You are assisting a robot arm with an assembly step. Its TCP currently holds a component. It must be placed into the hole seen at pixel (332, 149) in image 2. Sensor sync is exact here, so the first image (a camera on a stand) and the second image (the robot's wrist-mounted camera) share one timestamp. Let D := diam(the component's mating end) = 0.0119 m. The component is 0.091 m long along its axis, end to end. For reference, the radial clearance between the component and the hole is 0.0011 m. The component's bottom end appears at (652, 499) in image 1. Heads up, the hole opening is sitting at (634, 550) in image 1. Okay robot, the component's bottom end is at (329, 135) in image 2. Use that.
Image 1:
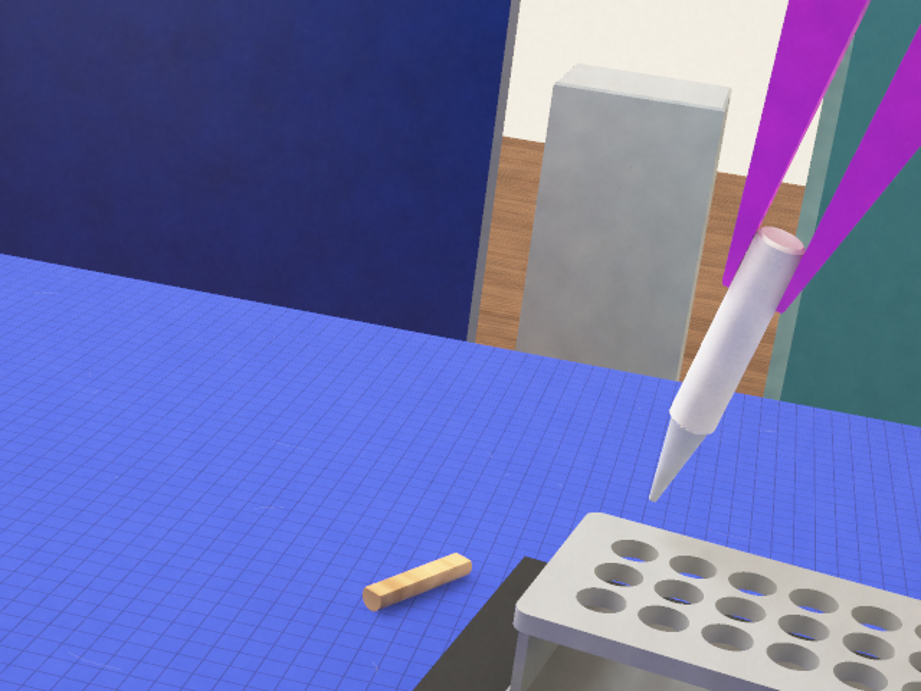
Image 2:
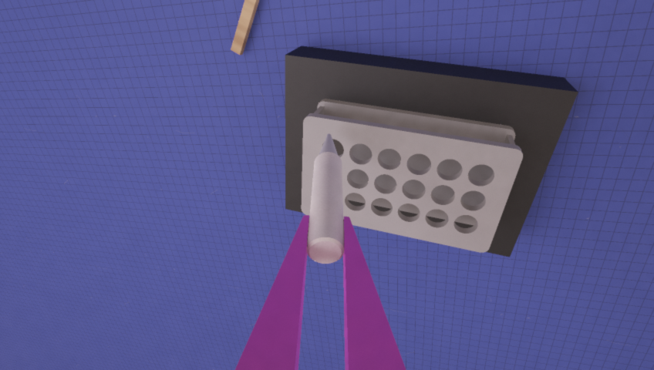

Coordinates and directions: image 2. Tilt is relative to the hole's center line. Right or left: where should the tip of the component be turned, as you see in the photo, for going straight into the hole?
right
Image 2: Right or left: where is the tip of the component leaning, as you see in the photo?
left
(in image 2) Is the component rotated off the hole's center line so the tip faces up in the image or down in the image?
Up
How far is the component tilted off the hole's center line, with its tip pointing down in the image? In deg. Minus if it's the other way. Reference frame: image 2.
-5.5
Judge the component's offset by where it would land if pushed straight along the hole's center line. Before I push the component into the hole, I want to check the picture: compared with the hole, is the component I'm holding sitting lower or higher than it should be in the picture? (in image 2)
higher
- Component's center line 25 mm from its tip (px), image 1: (685, 432)
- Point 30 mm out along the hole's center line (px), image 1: (651, 457)
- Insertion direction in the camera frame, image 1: [-0.12, 0.94, 0.33]
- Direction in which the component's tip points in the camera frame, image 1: [-0.33, 0.82, 0.47]
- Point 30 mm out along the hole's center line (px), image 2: (318, 171)
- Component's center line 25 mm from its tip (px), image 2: (328, 158)
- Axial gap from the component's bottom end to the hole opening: 11 mm
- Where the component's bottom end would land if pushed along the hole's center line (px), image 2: (334, 128)
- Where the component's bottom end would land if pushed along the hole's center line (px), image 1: (646, 532)
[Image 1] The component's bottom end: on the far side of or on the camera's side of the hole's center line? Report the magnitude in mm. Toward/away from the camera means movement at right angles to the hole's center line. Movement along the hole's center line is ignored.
Far side, 14 mm
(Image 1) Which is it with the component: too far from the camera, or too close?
Too far from the camera, 14 mm.
